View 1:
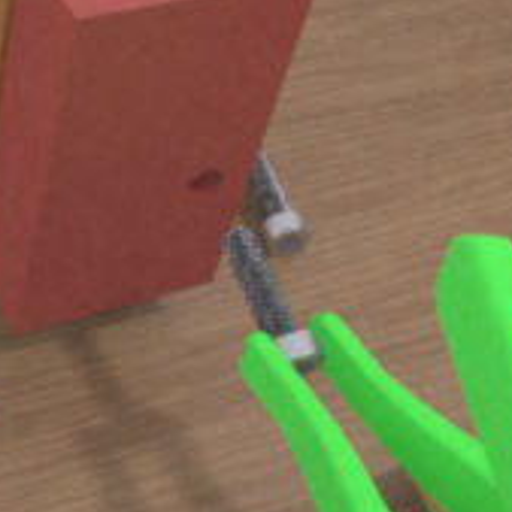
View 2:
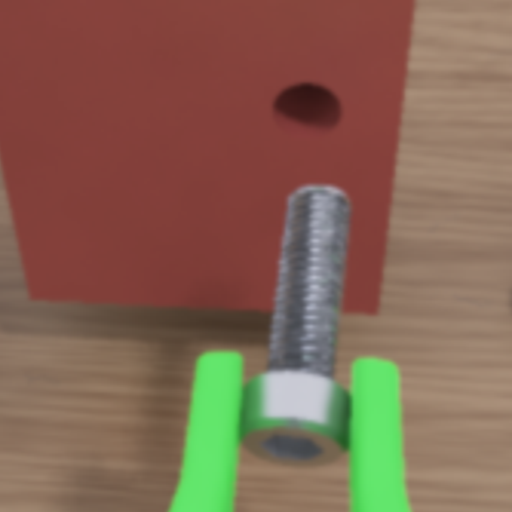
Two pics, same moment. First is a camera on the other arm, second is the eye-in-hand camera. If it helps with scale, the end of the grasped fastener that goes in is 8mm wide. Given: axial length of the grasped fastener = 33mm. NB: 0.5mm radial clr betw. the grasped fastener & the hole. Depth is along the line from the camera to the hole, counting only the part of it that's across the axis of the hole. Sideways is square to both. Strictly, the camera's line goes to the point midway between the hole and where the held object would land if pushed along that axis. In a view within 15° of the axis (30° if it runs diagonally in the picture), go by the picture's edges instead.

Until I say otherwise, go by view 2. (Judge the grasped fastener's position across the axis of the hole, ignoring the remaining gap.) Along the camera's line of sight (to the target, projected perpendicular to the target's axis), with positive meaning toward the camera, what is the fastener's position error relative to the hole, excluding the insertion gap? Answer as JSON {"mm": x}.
{"mm": -5}
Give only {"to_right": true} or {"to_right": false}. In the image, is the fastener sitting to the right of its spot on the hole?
{"to_right": true}
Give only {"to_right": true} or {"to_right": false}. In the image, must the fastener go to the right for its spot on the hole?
{"to_right": false}
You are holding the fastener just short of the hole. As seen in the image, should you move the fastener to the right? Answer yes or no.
No
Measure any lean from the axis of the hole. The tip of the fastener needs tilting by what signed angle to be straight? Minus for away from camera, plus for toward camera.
-12.1°
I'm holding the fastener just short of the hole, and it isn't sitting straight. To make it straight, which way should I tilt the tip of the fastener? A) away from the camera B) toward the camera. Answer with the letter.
A
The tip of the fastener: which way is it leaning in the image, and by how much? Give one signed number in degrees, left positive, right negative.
-4.0°
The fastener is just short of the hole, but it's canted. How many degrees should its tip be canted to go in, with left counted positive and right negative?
+4.0°
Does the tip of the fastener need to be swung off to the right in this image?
No.
